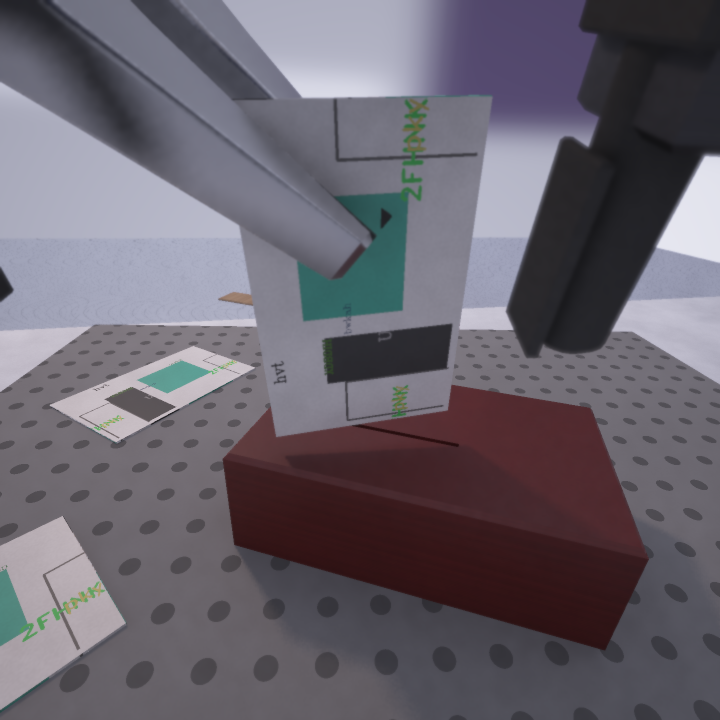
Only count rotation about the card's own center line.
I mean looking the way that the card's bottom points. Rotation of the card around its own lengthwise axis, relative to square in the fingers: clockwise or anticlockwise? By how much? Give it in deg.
anticlockwise, 28 deg

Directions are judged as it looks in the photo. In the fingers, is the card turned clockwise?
no

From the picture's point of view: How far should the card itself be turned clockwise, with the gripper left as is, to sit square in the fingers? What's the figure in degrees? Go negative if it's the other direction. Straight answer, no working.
28

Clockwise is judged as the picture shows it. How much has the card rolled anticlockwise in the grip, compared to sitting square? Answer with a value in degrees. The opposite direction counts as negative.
28
